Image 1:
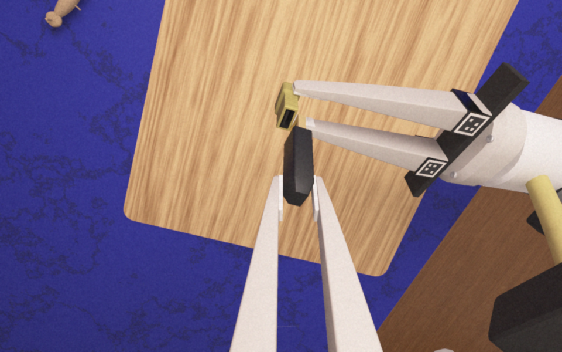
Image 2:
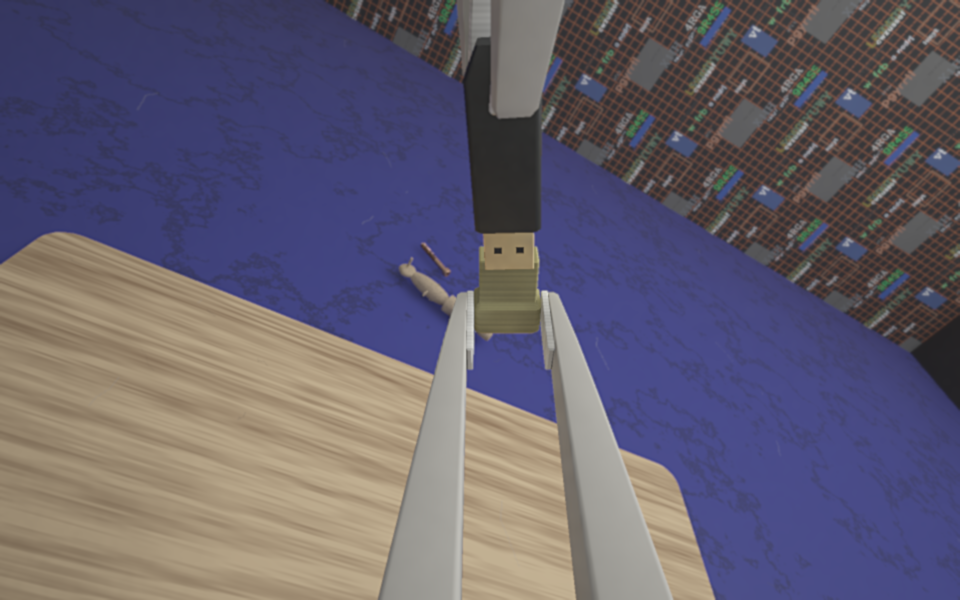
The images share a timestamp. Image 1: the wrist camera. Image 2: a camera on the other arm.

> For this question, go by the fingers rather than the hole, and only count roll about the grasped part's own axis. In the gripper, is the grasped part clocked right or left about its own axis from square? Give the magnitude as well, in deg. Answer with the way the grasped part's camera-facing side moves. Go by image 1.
Right, 21°
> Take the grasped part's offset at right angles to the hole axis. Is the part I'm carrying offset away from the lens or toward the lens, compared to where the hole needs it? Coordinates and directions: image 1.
It's offset away from the lens.
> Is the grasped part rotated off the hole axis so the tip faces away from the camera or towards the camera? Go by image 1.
Towards
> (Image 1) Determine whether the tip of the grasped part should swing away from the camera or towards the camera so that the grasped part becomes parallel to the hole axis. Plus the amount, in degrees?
Away, 4°
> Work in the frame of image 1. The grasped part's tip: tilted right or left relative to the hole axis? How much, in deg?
Right, 1°
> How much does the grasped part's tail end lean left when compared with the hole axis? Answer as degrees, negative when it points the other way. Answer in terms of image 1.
+1
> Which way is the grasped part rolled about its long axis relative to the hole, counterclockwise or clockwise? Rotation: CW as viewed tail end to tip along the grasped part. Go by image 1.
Clockwise
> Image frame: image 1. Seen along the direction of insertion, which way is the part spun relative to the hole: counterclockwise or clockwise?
It's spun clockwise.
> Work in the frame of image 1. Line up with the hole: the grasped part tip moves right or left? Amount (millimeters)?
Left, 5.8 mm
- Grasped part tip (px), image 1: [297, 122]
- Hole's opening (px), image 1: [287, 119]
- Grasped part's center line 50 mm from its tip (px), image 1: [297, 195]
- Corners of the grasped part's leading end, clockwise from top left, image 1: [298, 113], [305, 115], [297, 131], [289, 129]
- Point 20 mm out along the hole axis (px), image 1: [286, 142]
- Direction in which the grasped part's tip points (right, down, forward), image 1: [0.03, -0.76, 0.65]
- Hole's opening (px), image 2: [508, 253]
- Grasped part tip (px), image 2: [509, 264]
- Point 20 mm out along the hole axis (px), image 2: [511, 182]
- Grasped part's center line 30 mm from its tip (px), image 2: [505, 150]
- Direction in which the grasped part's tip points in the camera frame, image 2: [0.06, 0.79, 0.61]
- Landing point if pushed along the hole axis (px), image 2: [509, 266]
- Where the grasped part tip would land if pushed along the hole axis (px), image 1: [297, 122]
